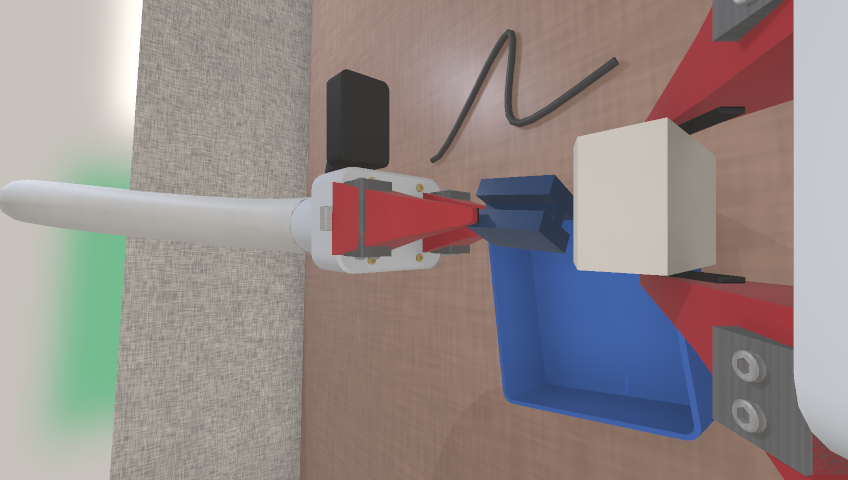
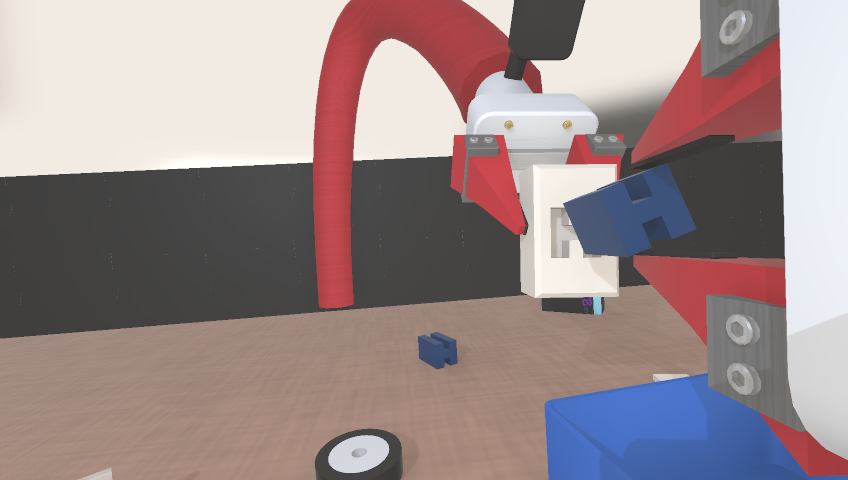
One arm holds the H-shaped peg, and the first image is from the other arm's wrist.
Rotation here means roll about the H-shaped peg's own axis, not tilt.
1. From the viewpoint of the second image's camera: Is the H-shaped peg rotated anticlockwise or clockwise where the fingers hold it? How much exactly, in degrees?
anticlockwise, 22°
